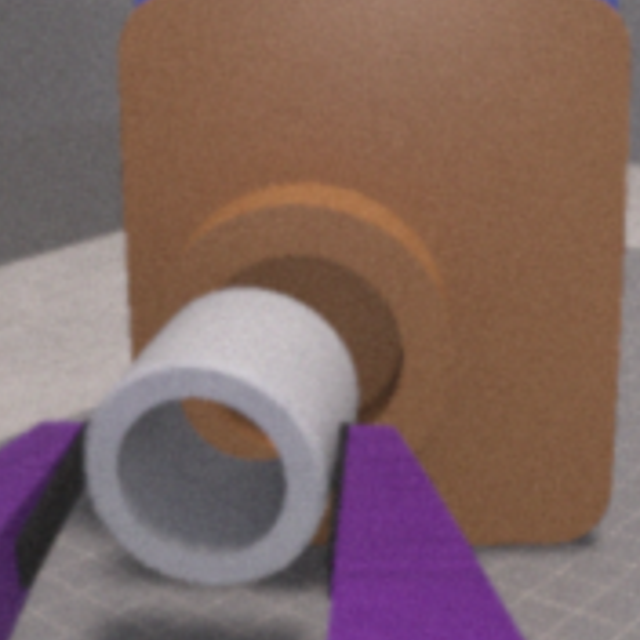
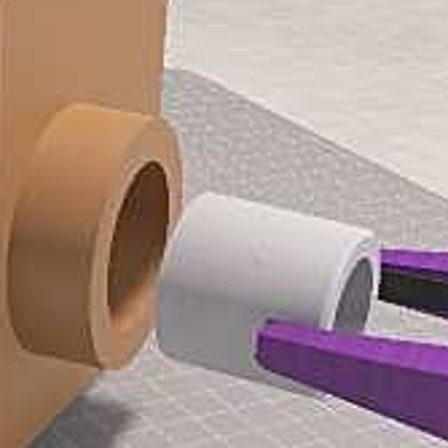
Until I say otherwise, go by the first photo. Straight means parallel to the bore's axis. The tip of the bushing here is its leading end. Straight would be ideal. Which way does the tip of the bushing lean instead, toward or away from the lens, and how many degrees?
Toward the lens, 1.7°

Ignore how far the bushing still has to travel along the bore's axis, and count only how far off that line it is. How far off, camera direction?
2.5 mm too far from the camera.

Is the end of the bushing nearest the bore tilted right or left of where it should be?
right

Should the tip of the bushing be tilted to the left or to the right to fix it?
The tip should be tilted to the left.

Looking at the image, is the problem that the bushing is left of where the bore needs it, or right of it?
It's left of it.

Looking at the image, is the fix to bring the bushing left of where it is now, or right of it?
The fix is to bring it right.
